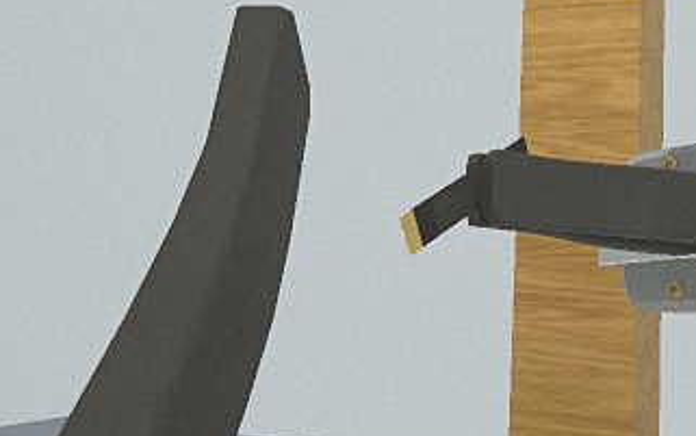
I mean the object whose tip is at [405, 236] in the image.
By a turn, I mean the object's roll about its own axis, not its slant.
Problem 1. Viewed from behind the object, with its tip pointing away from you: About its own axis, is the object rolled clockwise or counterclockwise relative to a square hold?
counterclockwise
